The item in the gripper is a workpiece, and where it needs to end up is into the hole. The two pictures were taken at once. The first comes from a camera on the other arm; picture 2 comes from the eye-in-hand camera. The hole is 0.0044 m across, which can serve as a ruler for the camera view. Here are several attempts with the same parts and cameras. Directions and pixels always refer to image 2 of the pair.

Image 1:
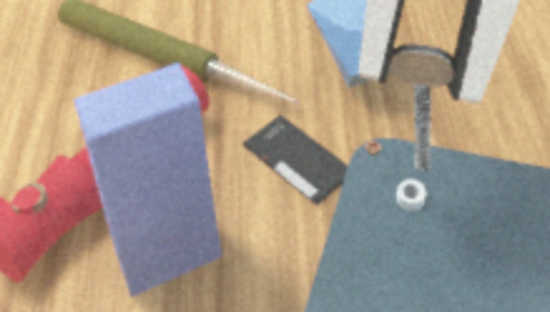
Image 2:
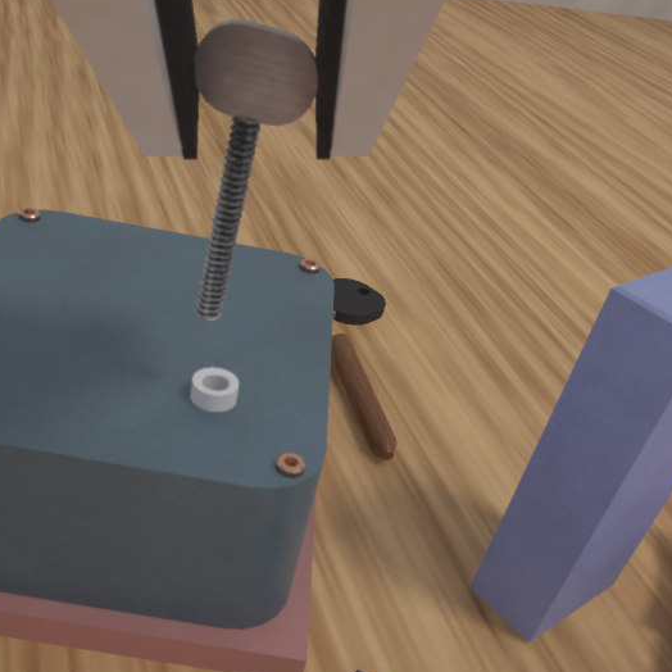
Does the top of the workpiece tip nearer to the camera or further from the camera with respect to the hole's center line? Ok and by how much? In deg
0°
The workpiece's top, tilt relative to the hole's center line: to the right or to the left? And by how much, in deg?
right, 4°
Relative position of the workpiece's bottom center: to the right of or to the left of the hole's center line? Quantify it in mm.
left, 2.6 mm
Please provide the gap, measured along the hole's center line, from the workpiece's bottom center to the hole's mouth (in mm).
11.7 mm

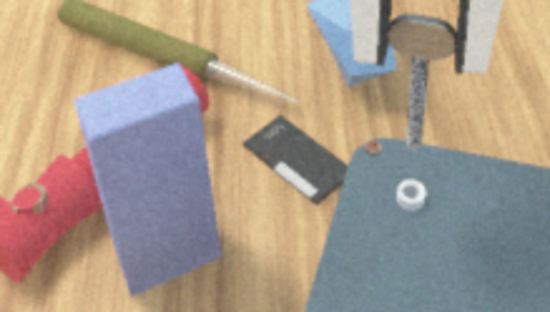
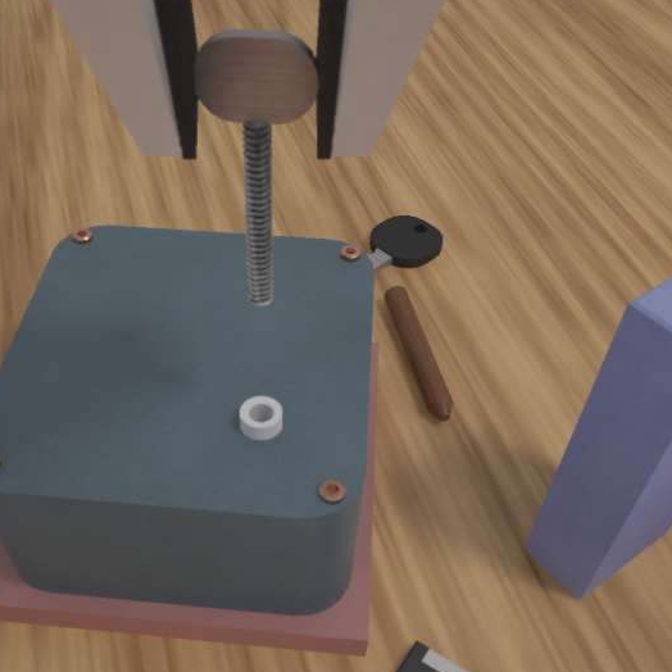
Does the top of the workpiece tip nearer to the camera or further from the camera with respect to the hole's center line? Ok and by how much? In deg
0°
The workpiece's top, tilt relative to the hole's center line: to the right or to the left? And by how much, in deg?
0°
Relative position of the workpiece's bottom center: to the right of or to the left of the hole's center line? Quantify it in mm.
right, 0.3 mm
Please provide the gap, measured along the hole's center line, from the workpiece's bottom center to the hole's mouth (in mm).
22.9 mm

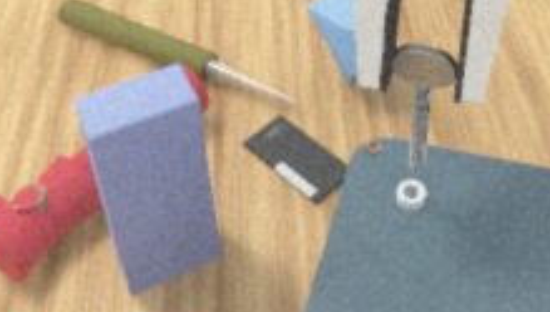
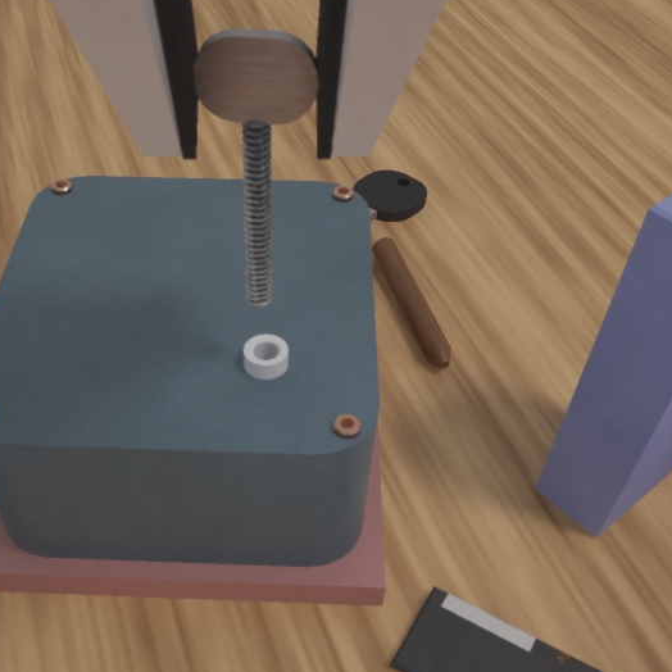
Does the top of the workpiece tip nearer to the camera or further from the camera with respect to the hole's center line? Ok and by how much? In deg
0°
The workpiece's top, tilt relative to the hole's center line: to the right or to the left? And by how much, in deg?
0°
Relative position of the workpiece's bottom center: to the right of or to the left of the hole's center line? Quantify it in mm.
left, 1.1 mm
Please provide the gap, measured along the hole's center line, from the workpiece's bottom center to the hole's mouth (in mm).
10.9 mm

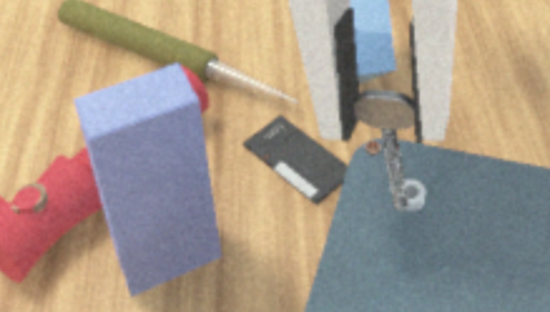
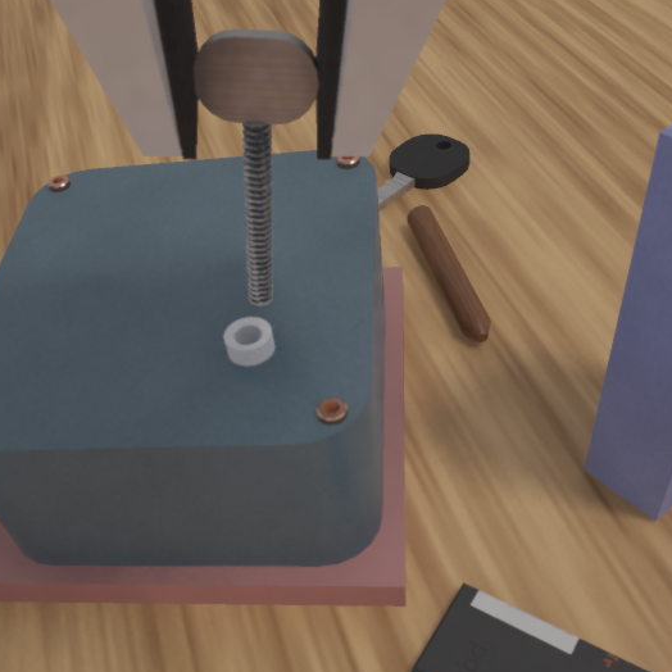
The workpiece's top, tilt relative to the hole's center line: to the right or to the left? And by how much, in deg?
right, 8°
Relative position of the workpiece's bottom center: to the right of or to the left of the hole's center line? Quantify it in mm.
right, 3.1 mm
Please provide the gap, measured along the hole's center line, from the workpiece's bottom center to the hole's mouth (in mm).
1.4 mm
